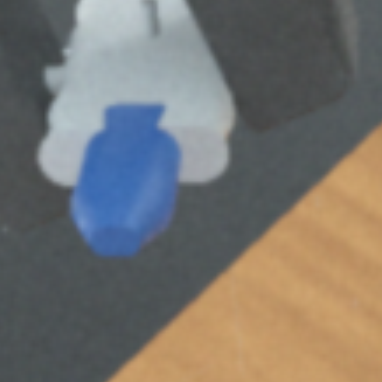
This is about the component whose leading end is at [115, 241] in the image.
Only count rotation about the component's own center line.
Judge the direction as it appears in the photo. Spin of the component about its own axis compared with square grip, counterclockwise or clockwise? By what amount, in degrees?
22 degrees clockwise

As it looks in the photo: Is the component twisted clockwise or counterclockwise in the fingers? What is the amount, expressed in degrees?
22 degrees clockwise

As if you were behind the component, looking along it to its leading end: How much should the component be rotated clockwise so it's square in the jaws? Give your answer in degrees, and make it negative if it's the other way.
+22

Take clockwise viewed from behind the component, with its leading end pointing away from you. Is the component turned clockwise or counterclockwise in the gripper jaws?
counterclockwise
